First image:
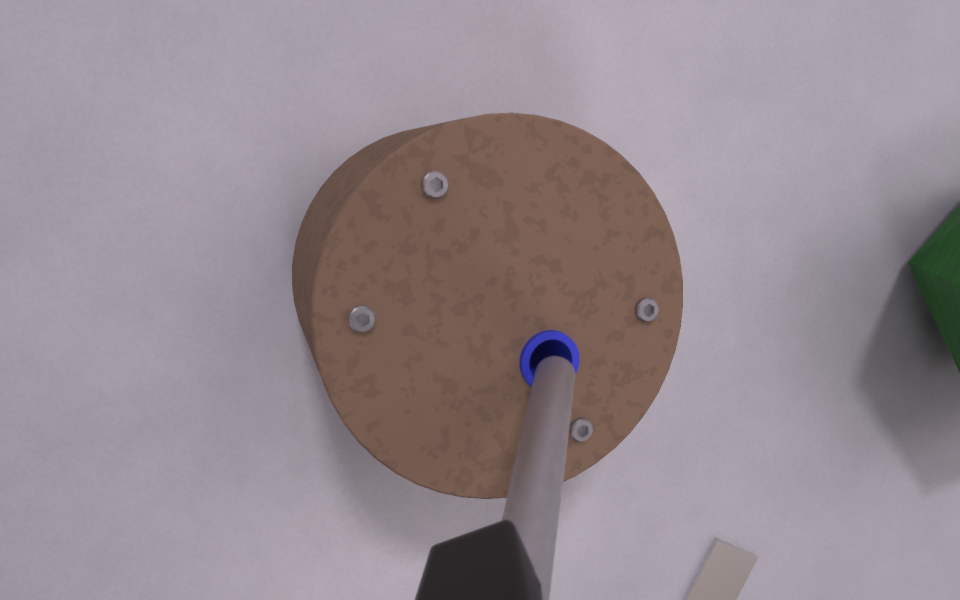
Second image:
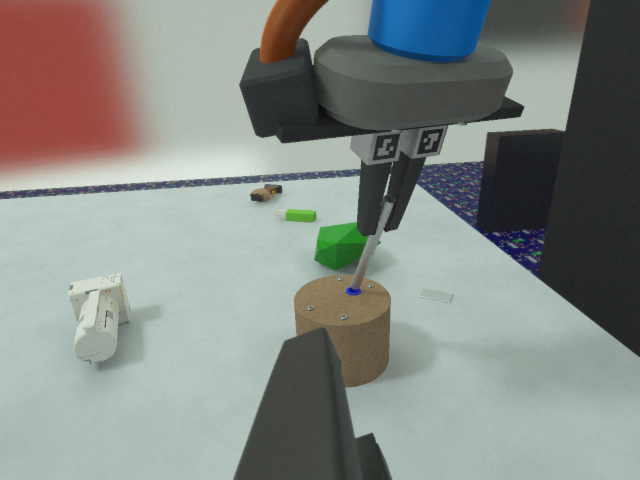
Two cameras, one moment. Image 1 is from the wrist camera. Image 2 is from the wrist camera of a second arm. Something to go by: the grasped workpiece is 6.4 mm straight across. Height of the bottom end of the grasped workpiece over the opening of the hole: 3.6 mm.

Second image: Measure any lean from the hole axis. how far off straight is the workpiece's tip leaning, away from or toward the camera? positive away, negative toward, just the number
+25°
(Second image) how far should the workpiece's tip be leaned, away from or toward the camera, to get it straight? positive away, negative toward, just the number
-25°
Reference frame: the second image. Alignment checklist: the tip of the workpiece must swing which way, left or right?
right
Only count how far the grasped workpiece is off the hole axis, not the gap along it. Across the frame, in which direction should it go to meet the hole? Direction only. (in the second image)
left
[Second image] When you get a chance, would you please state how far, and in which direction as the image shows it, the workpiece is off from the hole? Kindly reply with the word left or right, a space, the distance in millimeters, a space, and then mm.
right 1.2 mm
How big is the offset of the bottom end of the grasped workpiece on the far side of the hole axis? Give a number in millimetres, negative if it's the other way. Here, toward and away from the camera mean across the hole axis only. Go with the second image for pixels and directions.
-0.6
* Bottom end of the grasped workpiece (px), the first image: (555, 374)
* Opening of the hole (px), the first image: (551, 361)
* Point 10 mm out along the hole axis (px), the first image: (575, 377)
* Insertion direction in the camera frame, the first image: [-0.29, -0.16, 0.94]
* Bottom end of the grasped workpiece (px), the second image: (355, 285)
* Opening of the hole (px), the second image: (353, 290)
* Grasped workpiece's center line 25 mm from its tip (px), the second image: (364, 263)
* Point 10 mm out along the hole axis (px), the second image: (353, 277)
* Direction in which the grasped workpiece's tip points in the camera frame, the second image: [-0.16, 0.65, 0.74]
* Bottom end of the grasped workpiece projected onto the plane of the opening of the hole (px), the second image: (355, 290)
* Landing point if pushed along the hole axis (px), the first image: (547, 368)
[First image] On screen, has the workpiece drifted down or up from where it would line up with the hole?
Down
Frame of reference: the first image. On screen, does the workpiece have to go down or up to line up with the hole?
Up
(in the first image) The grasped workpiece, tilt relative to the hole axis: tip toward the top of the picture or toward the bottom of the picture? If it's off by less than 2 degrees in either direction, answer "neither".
Up
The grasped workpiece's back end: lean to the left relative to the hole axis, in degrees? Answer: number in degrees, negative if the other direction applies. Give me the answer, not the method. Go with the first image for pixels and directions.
26
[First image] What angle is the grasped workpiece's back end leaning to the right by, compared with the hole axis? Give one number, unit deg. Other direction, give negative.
-26
